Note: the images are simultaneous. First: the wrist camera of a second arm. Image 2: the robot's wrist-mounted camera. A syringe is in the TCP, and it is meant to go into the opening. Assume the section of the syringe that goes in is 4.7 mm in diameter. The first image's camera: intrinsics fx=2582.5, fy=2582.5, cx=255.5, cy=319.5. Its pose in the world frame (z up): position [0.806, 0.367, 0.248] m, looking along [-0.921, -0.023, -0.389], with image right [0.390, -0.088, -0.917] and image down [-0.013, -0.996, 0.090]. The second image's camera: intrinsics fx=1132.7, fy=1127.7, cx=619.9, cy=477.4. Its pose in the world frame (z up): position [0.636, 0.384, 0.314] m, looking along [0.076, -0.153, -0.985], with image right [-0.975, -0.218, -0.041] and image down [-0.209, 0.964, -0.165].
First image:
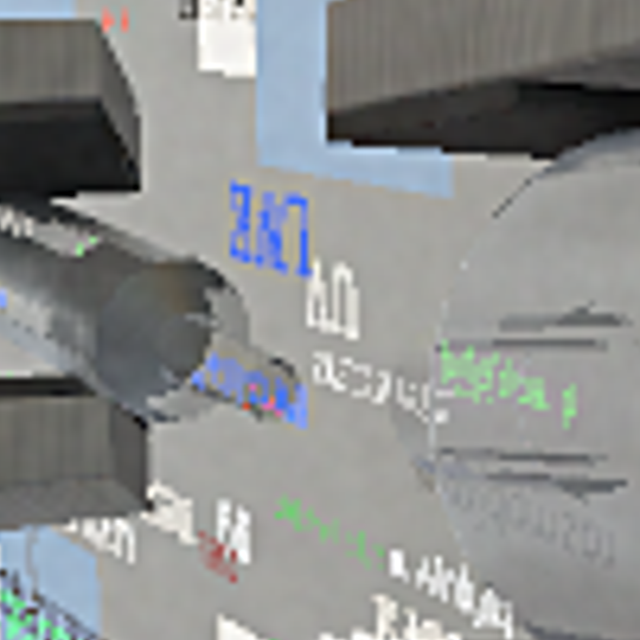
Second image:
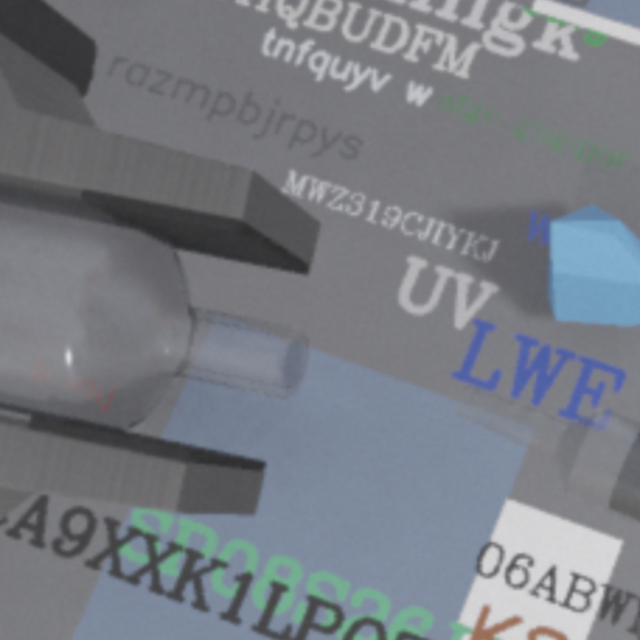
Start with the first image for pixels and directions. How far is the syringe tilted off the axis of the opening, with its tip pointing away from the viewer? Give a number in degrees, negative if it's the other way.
+1
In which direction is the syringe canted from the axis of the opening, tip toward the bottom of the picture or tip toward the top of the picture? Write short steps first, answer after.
Tip at (271, 390)
30 mm back along its center line: (96, 302)
If it were straight, that would be at (97, 385)
The difference has a component of 82.3 px toward the top of the picture
At about 14.29 px/mm, that's 82.3 / 14.29 = 5.8 mm
Its back end leans asin(5.8 / 30) = 11° that way, so its tip points toward the bottom of the picture
Final answer: Down
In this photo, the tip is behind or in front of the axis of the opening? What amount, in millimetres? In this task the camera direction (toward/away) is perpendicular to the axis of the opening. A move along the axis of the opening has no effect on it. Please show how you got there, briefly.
The first image: tip at (271, 390), opening at (460, 398)
The second image: tip at (463, 399), opening at (295, 364)
Let g be the gap along the axis, d the offset away from the first image's camera, and s the offset downward in the first image
s ≈ -0.2 mm
In the first image it looks 11.2 mm out along the axis: 0.47 g - 0.88 d = 11.2
In the second image it looks 19.0 mm out along the axis: 0.93 g + 0.37 d + 0.02 s = 19.0
Solving: g = 21.0 mm, d = -1.5 mm
Final answer: In front, 1.5 mm
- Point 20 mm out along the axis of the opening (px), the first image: (300, 394)
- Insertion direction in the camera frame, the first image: [0.40, -0.01, -0.92]
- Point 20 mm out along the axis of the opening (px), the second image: (458, 398)
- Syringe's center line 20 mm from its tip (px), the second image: (622, 467)
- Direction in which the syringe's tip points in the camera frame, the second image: [-0.91, -0.39, 0.11]
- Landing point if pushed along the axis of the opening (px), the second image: (289, 363)
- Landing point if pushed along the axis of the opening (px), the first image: (434, 394)
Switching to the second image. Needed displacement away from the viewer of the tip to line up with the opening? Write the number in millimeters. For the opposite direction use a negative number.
+1.5
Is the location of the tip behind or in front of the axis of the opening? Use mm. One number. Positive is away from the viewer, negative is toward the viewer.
-1.5
